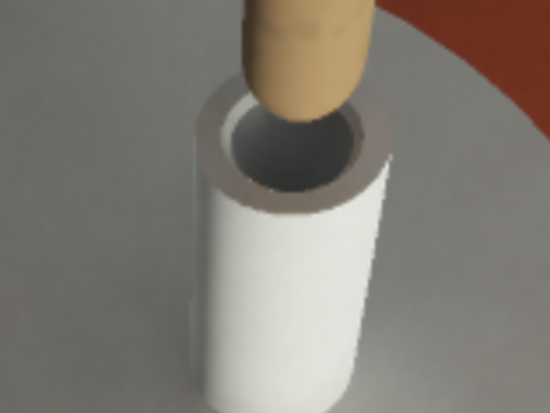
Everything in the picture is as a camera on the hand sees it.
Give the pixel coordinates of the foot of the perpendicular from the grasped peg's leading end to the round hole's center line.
[295, 110]
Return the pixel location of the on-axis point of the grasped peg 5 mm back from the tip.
[305, 31]
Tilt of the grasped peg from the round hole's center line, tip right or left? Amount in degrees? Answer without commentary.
0°
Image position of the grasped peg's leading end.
[298, 102]
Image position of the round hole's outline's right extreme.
[354, 138]
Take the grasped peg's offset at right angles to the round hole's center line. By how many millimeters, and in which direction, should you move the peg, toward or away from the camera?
1 mm toward the camera
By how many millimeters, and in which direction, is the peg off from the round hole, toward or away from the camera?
1 mm away from the camera
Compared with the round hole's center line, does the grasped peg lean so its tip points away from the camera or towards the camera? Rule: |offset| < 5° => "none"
none
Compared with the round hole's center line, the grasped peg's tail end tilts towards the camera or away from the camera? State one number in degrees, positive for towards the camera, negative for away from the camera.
-3
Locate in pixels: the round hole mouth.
[292, 135]
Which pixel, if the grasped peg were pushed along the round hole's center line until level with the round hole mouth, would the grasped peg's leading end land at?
[296, 127]
